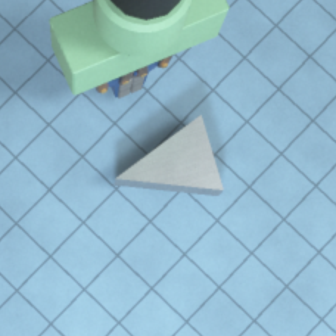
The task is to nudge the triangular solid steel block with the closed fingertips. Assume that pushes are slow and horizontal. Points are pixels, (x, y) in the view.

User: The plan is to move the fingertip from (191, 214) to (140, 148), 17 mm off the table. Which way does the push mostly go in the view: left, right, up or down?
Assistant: up

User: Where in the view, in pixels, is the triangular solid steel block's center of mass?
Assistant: (178, 164)

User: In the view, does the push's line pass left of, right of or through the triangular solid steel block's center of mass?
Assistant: Left of it

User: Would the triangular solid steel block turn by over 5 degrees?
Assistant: Yes
